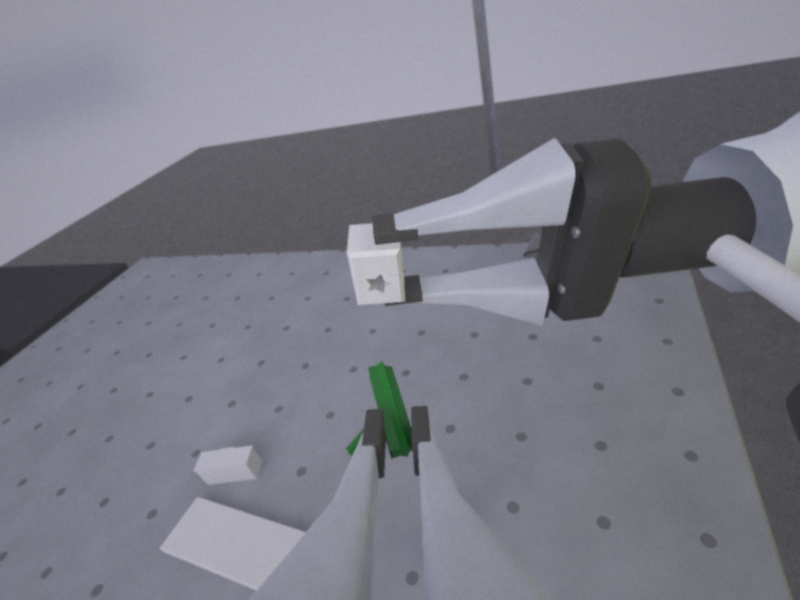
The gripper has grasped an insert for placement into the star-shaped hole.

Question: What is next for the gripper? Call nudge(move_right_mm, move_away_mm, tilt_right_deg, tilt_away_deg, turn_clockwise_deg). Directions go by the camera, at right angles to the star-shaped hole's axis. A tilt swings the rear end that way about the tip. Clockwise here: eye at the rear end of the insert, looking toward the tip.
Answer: nudge(-0.6, -8.4, -13, 2, -2)
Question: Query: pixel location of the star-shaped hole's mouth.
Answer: x=378, y=284
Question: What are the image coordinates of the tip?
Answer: x=378, y=369
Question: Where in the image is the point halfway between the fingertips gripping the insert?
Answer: x=398, y=423
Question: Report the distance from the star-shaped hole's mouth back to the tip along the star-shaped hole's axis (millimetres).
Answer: 41.6
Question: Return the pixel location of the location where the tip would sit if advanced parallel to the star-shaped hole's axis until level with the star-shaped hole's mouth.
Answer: x=379, y=297
